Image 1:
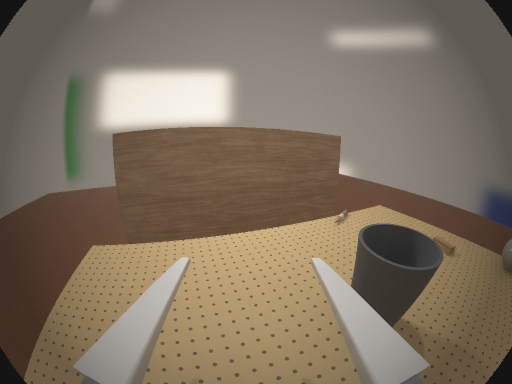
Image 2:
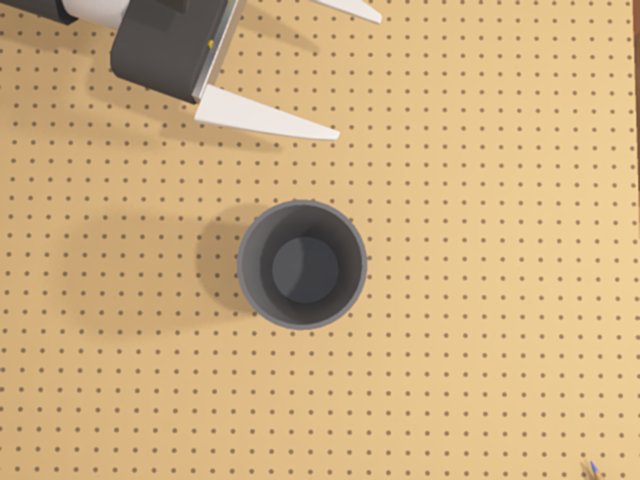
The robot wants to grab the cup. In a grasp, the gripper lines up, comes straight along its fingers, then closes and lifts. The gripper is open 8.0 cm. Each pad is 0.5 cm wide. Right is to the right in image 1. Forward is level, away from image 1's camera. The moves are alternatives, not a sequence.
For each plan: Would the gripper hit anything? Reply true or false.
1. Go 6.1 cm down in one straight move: false
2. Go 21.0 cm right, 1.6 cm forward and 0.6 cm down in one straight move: true
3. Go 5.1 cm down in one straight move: false
